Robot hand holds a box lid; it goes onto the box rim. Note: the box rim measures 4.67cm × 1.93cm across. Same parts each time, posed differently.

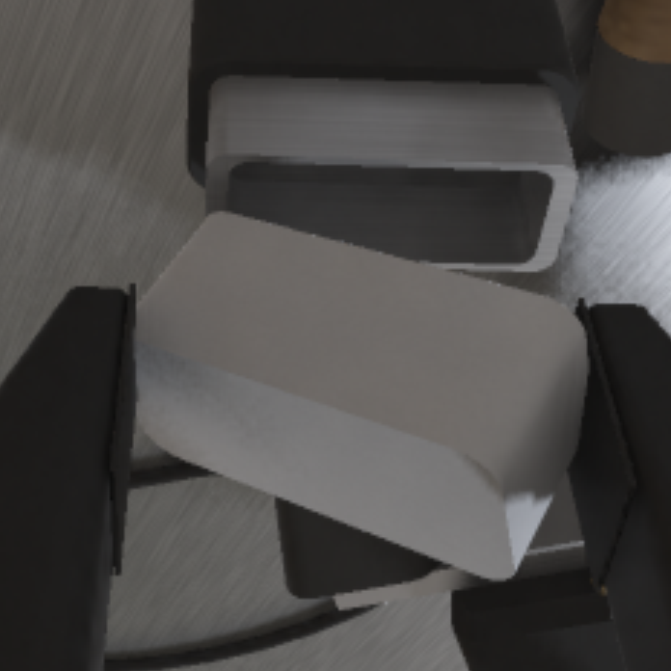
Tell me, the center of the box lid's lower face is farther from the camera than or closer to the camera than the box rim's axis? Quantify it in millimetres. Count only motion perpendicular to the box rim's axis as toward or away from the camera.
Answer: Farther, 2.3 mm
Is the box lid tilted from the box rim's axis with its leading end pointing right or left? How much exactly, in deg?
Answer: Right, 31°
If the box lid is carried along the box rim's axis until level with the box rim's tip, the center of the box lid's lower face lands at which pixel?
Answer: [382, 228]
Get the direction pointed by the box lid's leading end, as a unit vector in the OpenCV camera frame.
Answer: [0.53, -0.66, 0.53]

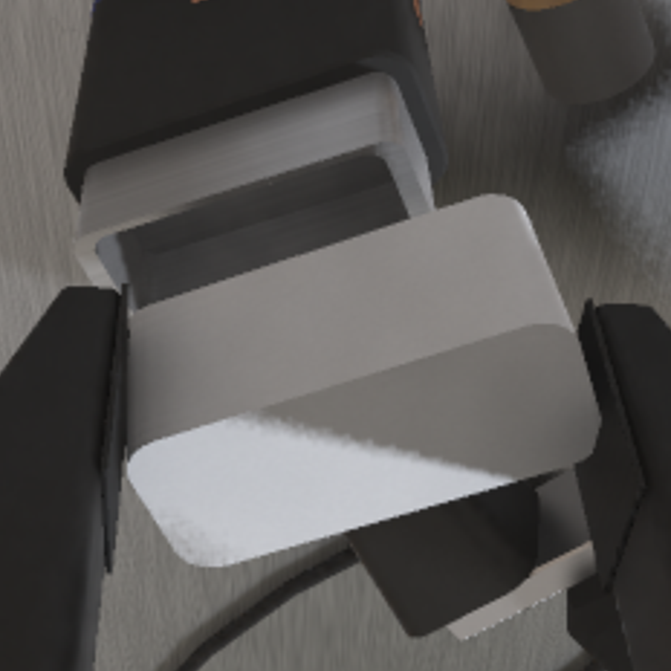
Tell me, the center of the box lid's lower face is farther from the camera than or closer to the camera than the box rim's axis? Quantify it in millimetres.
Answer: Closer, 0.8 mm
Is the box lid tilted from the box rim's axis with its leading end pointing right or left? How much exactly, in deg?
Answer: Left, 5°
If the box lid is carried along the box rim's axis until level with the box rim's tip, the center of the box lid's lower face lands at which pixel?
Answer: [332, 236]
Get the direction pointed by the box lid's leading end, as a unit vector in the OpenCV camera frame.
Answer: [-0.06, -0.61, 0.79]

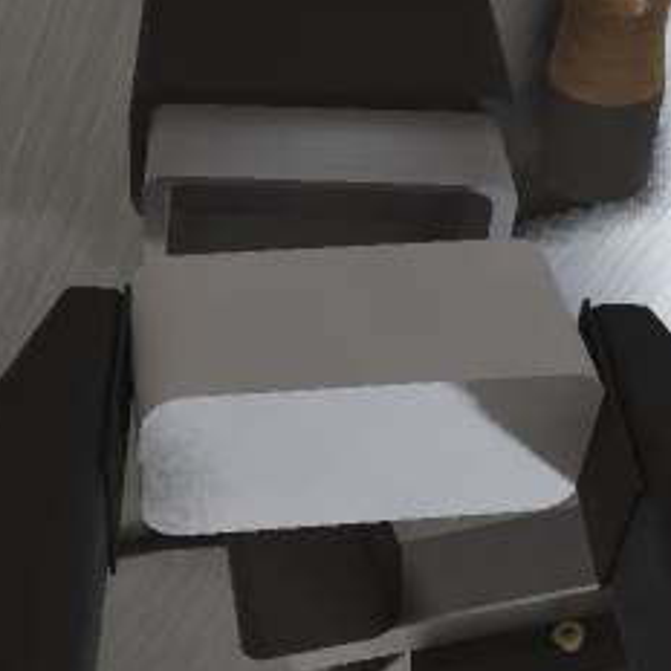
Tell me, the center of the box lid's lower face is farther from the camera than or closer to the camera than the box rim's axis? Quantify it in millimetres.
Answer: Farther, 3.2 mm
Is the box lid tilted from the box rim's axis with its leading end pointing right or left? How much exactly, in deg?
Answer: Left, 7°
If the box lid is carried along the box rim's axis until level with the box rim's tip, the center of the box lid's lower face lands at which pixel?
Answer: [331, 258]
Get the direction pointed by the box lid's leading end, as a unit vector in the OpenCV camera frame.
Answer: [-0.10, -0.64, 0.76]

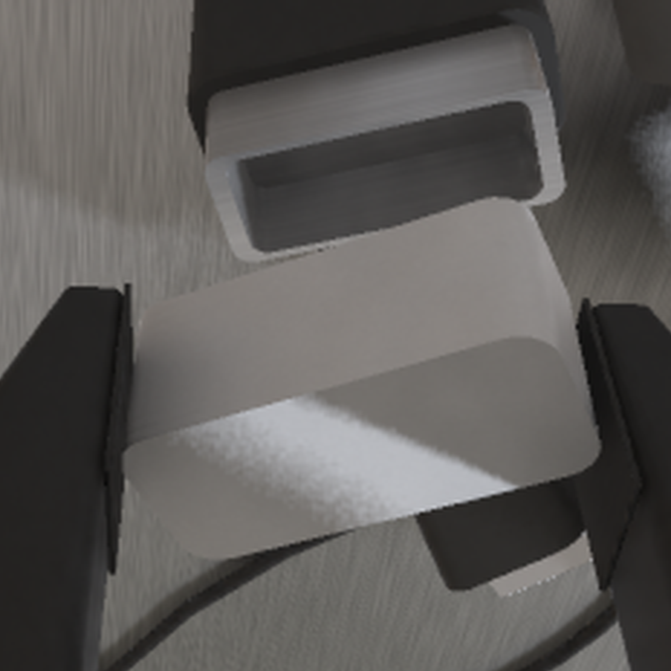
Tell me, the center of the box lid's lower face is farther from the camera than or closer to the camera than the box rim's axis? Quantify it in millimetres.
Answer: Farther, 2.1 mm
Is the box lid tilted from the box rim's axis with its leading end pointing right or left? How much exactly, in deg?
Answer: Right, 2°
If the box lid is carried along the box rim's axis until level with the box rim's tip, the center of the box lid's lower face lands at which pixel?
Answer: [341, 197]
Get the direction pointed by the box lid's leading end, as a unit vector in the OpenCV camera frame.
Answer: [0.06, -0.65, 0.76]

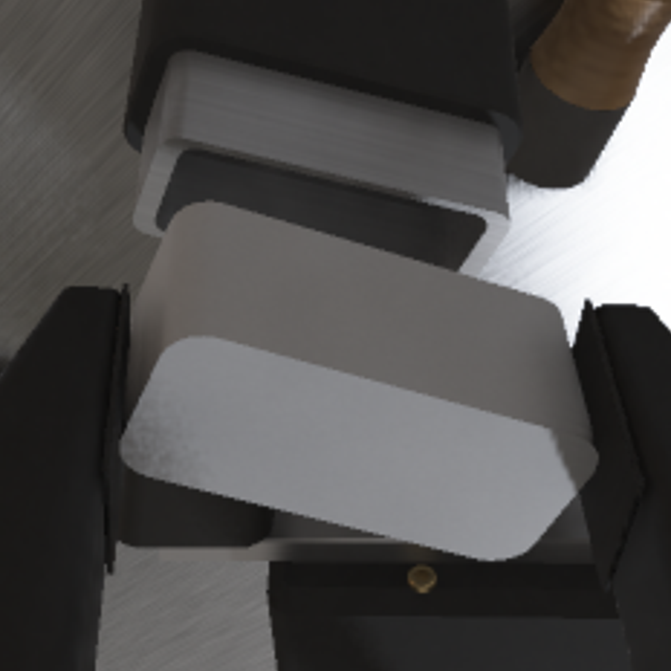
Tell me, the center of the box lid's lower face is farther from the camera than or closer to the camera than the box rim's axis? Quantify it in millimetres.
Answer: Farther, 1.4 mm
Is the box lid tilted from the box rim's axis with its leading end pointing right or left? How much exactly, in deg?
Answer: Left, 3°
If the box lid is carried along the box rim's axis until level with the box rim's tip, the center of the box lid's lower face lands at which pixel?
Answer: [347, 231]
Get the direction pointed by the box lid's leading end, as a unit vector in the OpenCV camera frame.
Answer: [0.03, -0.63, 0.77]

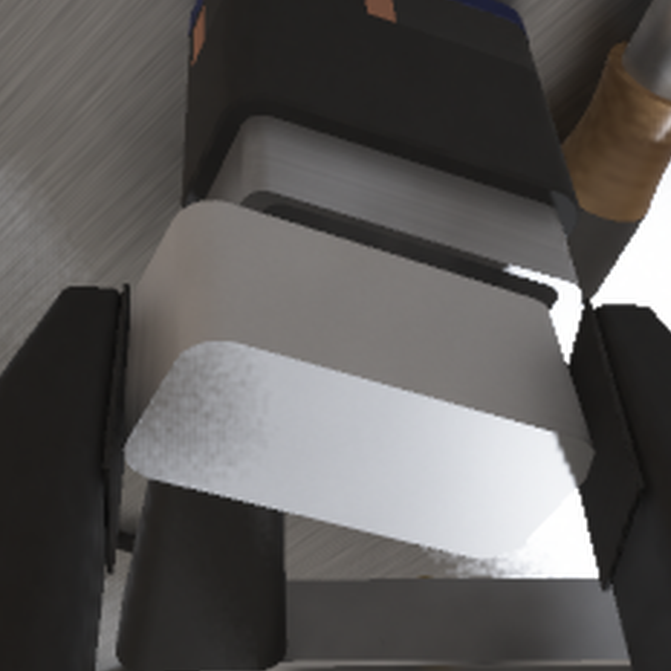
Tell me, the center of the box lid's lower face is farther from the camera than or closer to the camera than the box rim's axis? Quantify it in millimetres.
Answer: Closer, 3.2 mm
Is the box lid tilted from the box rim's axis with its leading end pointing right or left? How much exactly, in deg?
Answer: Left, 2°
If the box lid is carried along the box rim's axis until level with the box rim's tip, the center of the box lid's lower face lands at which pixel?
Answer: [338, 279]
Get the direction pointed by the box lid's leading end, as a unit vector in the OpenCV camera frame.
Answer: [-0.03, -0.65, 0.76]

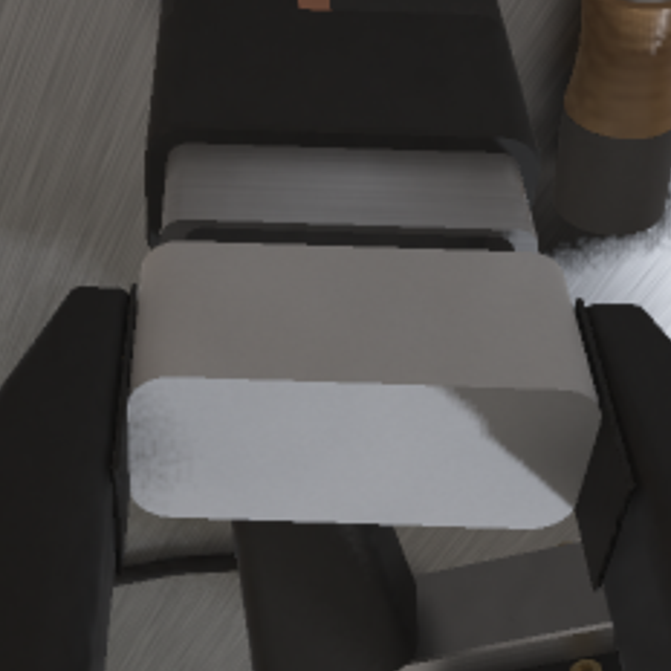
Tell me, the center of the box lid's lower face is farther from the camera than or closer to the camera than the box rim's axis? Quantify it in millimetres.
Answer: 0.0 mm
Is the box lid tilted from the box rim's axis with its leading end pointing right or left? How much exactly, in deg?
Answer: 0°
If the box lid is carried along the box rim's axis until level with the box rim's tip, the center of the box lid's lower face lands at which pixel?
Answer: [344, 283]
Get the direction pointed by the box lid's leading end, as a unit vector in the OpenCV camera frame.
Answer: [0.03, -0.63, 0.77]

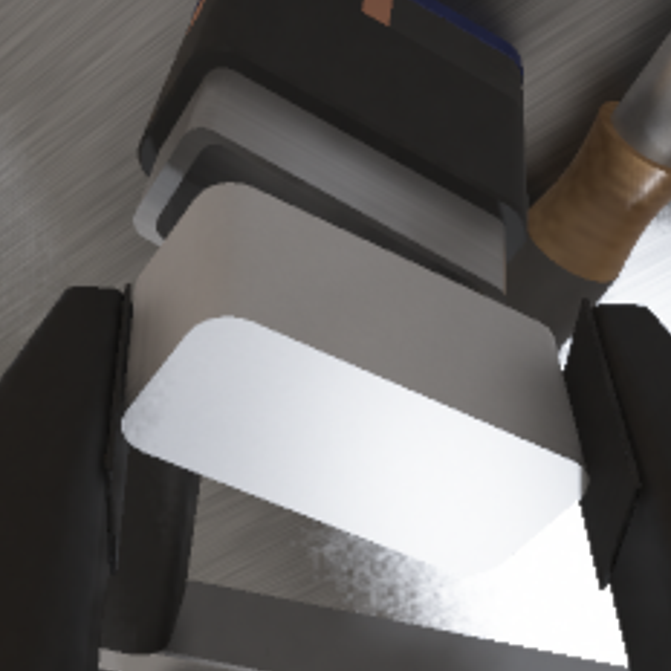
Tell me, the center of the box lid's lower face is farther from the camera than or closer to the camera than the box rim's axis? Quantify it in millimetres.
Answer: Farther, 1.6 mm
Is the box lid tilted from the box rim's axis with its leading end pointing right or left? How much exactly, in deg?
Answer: Left, 9°
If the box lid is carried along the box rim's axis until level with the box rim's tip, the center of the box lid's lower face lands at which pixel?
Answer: [352, 277]
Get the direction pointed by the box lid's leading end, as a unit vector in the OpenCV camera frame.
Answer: [0.03, -0.63, 0.77]
